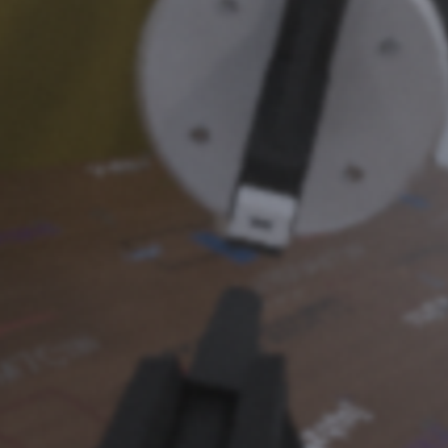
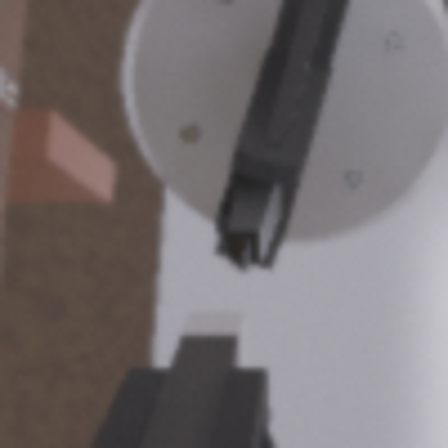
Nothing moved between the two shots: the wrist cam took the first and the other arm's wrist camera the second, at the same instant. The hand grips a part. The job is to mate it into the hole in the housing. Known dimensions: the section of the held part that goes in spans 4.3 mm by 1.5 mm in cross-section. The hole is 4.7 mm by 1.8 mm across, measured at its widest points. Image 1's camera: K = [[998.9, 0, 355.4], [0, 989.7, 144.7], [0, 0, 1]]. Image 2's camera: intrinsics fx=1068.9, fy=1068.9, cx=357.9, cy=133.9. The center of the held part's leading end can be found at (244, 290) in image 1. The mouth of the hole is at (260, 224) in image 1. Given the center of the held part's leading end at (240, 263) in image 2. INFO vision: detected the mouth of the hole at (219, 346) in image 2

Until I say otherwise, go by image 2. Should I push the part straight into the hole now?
Yes. It's lined up and straight, so guide it straight in.
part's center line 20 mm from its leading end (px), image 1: (225, 363)
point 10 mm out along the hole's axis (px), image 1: (254, 248)
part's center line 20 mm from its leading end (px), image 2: (254, 214)
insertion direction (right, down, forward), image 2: [0.00, 0.27, -0.96]
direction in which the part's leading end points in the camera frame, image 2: [0.00, 0.26, -0.96]
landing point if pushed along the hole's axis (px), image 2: (218, 346)
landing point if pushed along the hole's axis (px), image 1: (260, 225)
